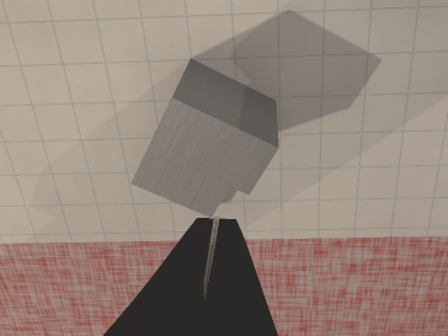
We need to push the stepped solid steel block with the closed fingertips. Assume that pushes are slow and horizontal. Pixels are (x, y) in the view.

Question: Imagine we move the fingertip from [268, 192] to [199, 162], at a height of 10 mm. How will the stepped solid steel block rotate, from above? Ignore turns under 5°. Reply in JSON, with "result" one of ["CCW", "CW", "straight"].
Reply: {"result": "CW"}
